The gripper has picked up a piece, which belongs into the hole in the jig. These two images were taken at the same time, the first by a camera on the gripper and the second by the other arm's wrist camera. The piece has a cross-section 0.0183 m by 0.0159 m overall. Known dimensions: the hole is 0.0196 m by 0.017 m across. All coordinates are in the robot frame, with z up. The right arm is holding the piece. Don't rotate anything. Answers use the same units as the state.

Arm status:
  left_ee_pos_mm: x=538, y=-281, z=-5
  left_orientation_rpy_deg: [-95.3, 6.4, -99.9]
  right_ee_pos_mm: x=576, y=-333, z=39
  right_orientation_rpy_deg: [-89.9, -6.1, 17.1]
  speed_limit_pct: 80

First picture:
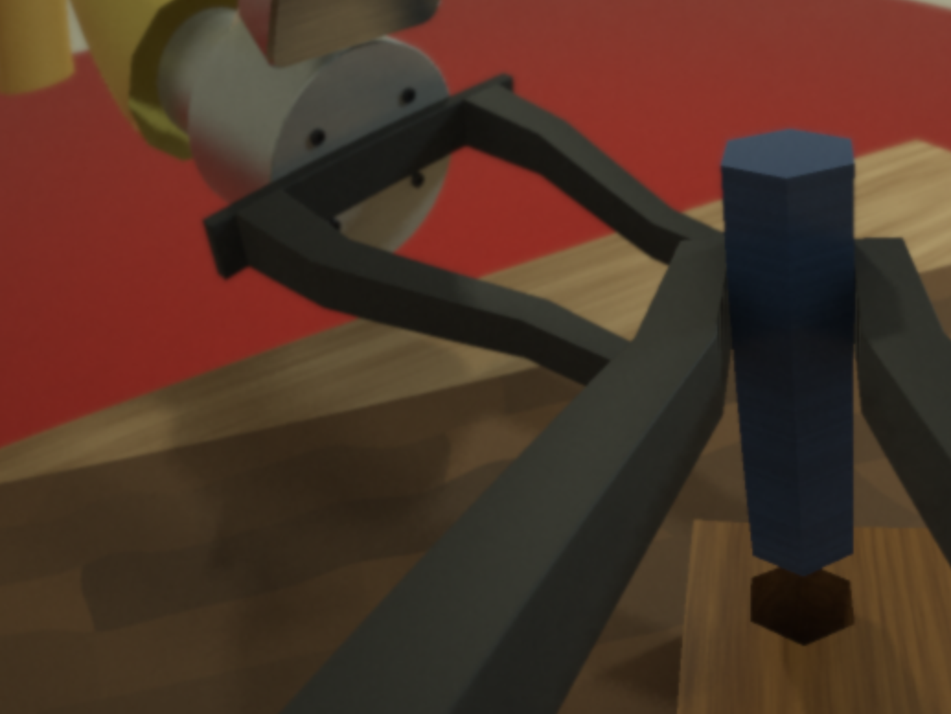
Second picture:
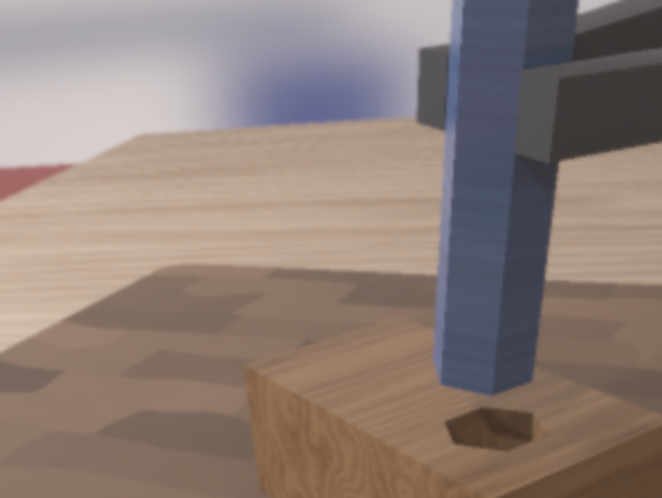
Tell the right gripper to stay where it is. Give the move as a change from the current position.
x=0, y=0, z=0

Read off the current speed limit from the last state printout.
80%
